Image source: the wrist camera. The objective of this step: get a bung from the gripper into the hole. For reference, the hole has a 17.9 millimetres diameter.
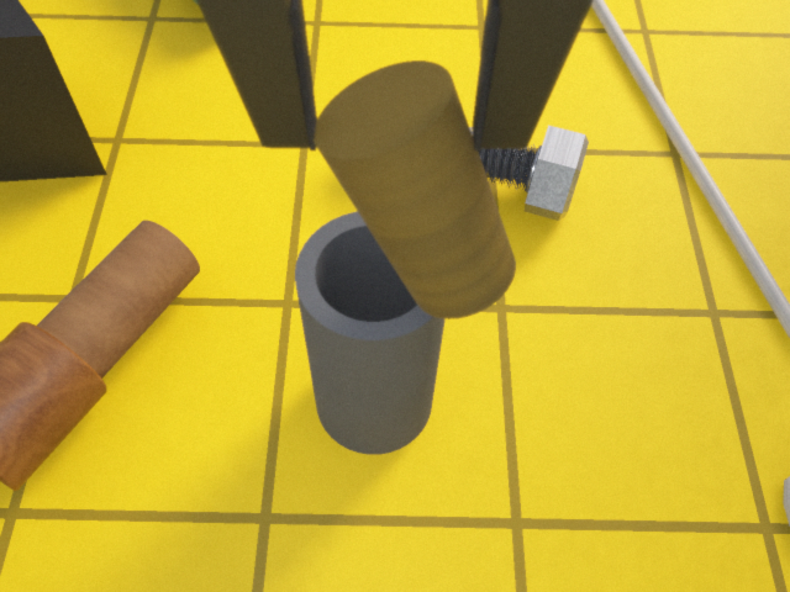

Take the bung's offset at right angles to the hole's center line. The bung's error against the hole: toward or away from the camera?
Toward
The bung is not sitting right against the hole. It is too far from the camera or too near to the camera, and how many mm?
Too near to the camera, by 2.6 mm.
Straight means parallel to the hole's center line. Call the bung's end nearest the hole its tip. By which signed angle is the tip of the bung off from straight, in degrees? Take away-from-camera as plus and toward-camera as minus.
-8.5°
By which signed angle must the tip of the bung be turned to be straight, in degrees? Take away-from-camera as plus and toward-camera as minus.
+8.5°
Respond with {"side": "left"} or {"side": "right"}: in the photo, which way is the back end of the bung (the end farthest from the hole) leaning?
{"side": "left"}
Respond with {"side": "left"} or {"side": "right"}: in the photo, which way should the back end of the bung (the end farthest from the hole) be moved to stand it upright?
{"side": "right"}
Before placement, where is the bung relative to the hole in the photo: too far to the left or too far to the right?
It's too far to the right.
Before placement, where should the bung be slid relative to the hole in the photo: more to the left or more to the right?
It should be slid more to the left.
